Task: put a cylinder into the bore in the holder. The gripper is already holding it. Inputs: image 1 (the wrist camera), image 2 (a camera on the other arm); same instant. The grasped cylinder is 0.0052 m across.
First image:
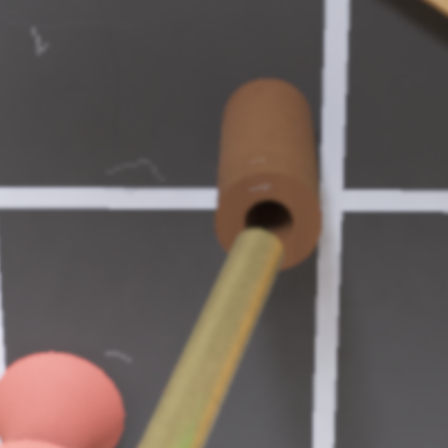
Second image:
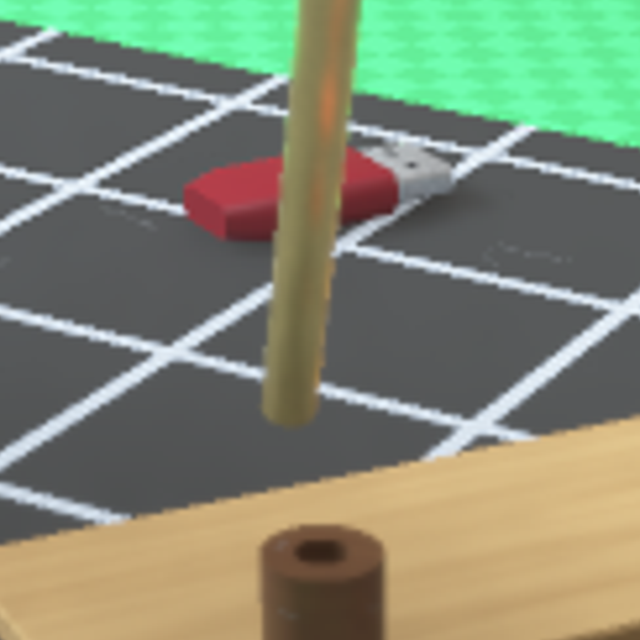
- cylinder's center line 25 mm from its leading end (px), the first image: (185, 414)
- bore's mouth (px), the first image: (268, 222)
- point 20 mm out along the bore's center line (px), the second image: (320, 356)
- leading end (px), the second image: (288, 407)
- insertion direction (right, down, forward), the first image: [0.14, -0.37, 0.92]
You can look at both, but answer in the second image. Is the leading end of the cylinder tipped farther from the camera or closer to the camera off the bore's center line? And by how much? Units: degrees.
farther, 21°
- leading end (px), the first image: (259, 249)
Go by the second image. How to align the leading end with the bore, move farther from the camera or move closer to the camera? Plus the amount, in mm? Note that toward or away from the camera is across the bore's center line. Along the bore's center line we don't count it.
closer, 0.6 mm
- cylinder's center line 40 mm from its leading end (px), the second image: (324, 52)
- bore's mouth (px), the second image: (322, 551)
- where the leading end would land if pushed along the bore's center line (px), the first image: (259, 198)
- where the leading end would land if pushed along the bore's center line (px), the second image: (291, 549)
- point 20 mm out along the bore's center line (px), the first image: (269, 296)
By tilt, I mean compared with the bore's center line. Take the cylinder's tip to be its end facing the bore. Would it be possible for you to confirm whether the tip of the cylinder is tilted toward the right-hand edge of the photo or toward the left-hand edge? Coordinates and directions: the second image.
It is tilted toward the left-hand edge.
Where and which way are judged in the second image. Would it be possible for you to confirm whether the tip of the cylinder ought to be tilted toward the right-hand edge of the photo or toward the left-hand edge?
It ought to be tilted toward the right-hand edge.
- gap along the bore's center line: 14.7 mm
